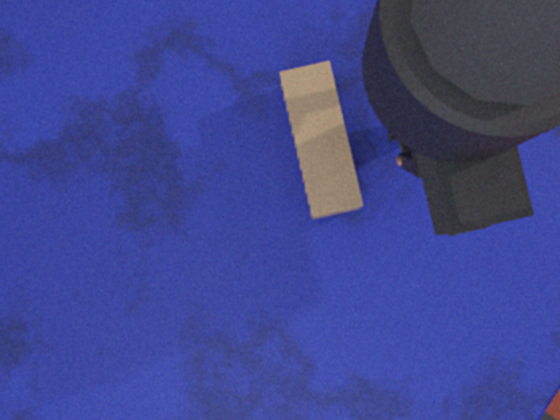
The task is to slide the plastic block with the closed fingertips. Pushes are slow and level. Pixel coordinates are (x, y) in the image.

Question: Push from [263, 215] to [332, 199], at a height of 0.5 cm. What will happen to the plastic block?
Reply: It slides, and turns counterclockwise by about 35° (seen from above).
